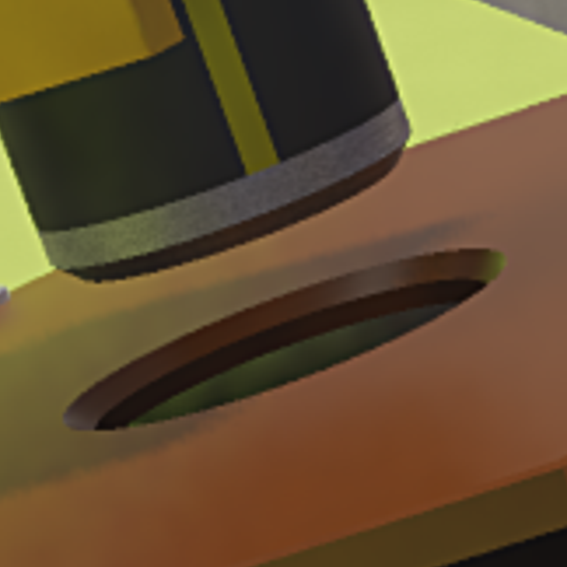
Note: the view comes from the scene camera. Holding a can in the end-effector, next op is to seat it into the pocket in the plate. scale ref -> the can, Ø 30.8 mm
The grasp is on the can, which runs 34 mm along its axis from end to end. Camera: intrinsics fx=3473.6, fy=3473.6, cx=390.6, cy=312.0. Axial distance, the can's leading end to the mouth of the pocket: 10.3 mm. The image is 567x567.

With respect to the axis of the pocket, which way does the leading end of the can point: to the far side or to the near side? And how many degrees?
0°
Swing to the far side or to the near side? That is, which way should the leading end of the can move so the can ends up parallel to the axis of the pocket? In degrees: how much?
0°
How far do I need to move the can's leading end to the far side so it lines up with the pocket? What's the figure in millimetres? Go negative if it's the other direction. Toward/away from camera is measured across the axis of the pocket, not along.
0.6
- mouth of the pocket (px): [283, 336]
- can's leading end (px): [239, 219]
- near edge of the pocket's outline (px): [297, 374]
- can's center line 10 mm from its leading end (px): [195, 101]
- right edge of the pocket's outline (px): [481, 263]
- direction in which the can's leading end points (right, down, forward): [0.34, 0.92, 0.18]
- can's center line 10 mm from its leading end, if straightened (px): [195, 101]
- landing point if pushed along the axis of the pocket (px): [283, 338]
